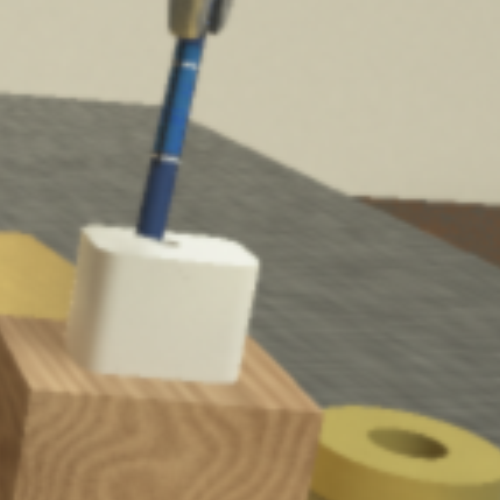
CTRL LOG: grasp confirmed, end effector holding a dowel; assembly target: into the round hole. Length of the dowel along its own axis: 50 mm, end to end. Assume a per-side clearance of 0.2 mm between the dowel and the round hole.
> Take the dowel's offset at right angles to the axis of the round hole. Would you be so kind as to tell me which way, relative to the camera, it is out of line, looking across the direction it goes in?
Toward the camera
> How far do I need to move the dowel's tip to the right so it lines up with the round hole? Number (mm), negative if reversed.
+3.3
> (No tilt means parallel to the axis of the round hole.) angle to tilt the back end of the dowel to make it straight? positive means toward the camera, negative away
+15°
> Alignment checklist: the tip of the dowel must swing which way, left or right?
right
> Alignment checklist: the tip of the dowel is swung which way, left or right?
left
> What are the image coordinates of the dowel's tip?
(148, 238)
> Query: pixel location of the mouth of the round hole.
(165, 242)
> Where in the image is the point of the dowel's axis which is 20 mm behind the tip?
(171, 131)
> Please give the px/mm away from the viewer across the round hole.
1.2
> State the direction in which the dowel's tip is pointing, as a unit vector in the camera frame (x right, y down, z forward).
[-0.21, 0.98, 0.00]
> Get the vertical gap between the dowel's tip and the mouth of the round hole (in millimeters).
3.1
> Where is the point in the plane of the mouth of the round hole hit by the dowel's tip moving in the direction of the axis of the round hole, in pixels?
(145, 254)
